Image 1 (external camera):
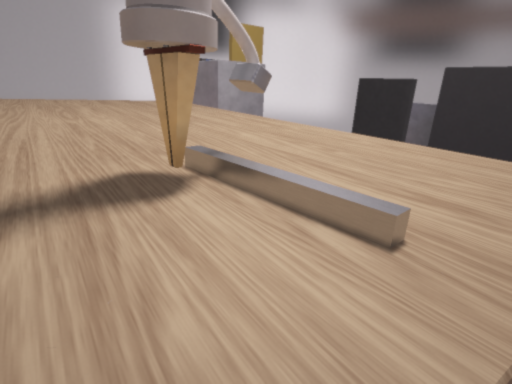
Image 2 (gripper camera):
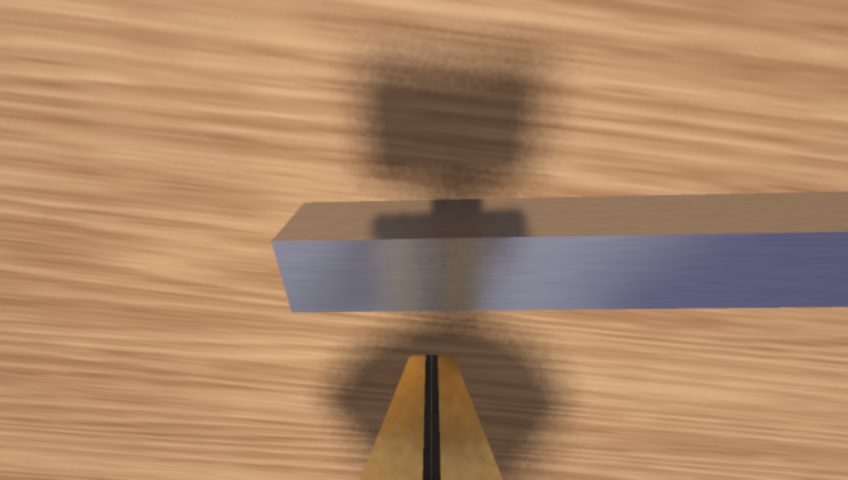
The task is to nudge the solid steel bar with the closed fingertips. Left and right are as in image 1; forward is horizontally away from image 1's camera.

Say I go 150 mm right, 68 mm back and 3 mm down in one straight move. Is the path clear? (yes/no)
no
